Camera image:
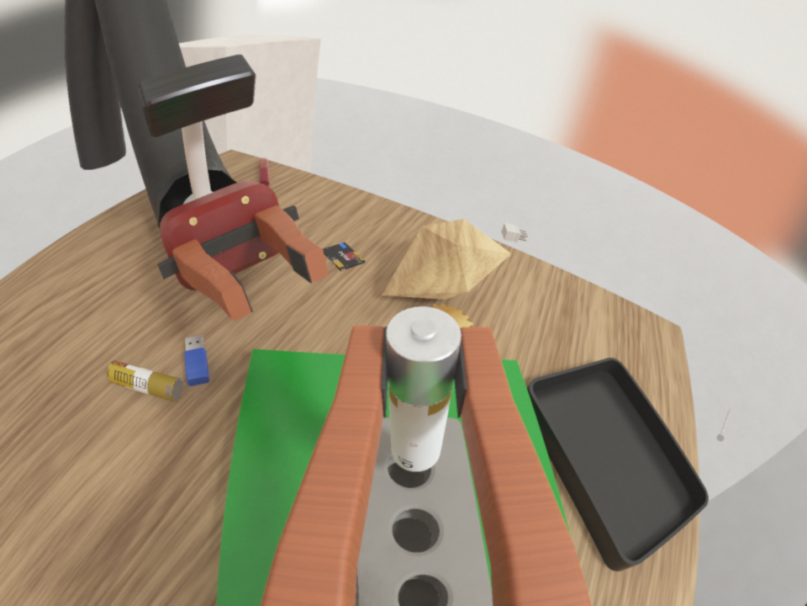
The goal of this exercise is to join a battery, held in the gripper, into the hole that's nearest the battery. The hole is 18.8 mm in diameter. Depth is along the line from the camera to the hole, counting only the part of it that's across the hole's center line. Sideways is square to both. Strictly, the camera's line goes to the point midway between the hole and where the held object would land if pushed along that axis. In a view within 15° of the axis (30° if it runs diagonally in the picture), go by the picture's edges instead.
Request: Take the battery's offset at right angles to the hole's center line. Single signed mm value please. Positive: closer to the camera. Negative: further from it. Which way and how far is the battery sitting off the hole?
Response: 1.4

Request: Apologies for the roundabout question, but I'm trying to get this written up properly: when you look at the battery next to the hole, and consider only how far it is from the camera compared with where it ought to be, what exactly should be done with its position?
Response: Move it farther from the camera

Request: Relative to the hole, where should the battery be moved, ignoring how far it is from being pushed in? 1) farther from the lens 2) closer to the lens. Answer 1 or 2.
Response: 1

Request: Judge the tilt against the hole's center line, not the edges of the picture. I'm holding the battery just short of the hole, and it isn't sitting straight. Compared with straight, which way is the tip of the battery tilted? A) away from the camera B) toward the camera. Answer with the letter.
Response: A

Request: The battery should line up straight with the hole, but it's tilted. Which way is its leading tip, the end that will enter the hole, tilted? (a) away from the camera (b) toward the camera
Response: a

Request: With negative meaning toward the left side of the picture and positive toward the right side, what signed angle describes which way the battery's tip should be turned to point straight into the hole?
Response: -8°

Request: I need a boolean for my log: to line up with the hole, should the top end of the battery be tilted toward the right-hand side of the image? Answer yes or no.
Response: yes

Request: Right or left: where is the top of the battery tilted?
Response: left
